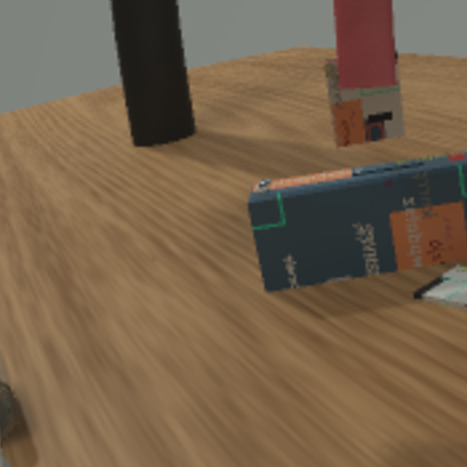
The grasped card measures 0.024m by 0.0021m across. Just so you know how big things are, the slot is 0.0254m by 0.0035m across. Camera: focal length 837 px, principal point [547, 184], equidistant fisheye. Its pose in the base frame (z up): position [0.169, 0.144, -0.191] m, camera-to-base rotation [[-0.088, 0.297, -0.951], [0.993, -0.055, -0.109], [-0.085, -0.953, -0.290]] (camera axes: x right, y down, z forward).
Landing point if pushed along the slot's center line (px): [375, 173]
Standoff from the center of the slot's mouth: 11.6 mm

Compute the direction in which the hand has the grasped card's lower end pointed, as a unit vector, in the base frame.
[-0.29, -0.11, -0.95]

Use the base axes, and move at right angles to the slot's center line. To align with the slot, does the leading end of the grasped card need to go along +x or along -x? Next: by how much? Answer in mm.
Unclear from this view: probably between 8.0 mm -x and 2.0 mm +x. I'd look again from closer, or from another side.

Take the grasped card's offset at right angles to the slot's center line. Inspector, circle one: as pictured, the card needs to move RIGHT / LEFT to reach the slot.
Right

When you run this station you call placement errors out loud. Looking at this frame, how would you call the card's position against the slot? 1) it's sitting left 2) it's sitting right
1
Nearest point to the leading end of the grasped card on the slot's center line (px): [383, 137]
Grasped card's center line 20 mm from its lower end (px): [364, 88]
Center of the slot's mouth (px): [387, 169]
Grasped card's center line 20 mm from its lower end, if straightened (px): [362, 83]

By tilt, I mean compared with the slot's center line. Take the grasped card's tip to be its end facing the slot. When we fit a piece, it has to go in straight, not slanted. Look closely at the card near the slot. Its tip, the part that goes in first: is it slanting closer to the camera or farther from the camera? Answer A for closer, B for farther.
B

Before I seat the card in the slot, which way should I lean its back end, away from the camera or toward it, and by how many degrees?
Away from the camera, by 17.9 degrees.

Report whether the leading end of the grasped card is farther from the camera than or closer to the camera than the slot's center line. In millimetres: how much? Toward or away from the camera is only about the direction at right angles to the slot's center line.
Hard to tell from this view: somewhere between 16.0 mm closer and 0.0 mm. I'd look again from closer, or from another side.
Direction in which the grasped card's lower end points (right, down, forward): [0.00, 0.83, 0.56]
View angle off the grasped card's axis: 59.7°
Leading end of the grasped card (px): [370, 140]
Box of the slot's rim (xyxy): [351, 162, 424, 176]
